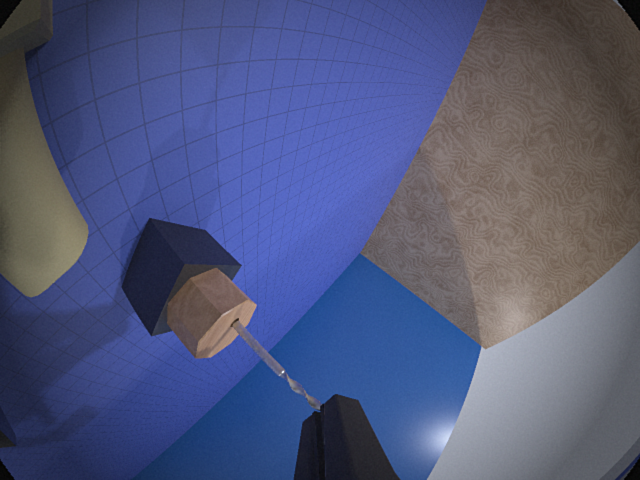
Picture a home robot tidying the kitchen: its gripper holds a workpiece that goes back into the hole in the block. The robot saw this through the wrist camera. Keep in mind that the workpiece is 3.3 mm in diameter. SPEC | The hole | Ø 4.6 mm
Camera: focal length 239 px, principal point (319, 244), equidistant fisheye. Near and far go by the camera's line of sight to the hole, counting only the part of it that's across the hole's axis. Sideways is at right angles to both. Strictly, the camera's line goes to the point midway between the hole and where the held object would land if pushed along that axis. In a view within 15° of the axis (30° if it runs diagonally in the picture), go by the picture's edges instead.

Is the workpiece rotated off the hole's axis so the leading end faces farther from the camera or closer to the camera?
farther
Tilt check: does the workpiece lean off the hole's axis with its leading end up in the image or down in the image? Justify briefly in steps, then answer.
Leading end at (235, 323)
30 mm back along its center line: (293, 384)
If it were straight, that would be at (298, 379)
The difference has a component of 6.5 px down in the image
At about 2.85 px/mm, that's 6.5 / 2.85 = 2.3 mm
Its rear end leans asin(2.3 / 30) = 4° that way, so its leading end points up in the image
So: up
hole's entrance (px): (234, 322)
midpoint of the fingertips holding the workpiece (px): (329, 411)
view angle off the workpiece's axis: 70°
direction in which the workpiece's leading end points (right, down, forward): [-0.73, -0.61, 0.32]
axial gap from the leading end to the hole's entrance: 0.3 mm
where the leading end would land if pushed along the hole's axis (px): (234, 322)
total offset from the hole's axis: 0.0 mm
